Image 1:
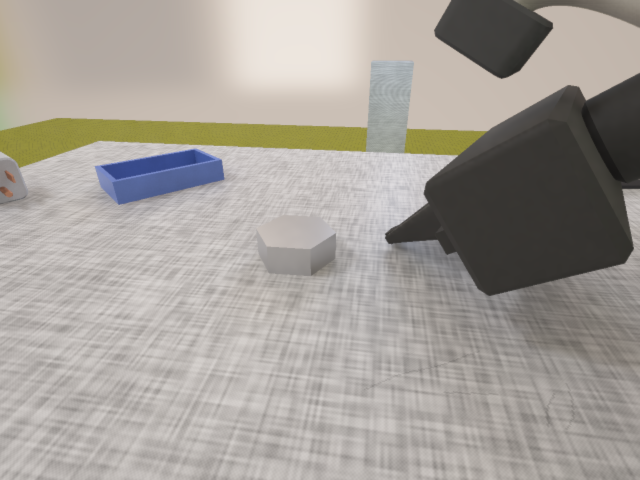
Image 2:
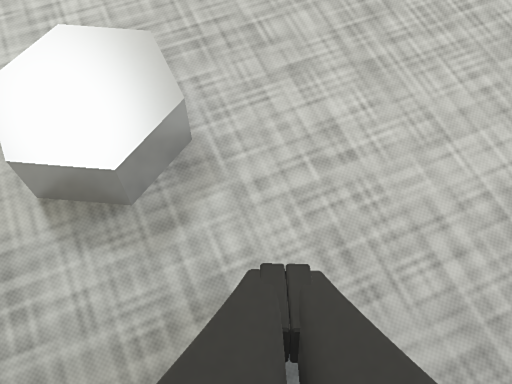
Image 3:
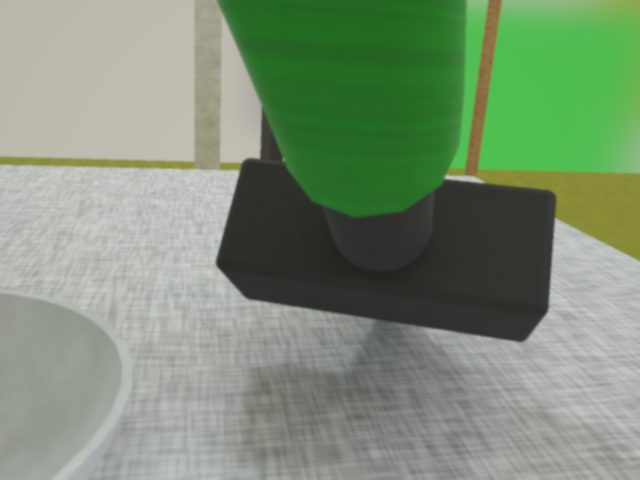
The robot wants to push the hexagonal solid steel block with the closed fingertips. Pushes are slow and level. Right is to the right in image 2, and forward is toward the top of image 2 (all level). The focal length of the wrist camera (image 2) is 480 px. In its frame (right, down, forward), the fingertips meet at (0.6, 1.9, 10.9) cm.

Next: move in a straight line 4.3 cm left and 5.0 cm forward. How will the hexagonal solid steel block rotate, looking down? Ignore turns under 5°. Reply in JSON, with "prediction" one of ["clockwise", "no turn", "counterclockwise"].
{"prediction": "counterclockwise"}

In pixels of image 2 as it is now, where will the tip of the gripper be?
(123, 99)
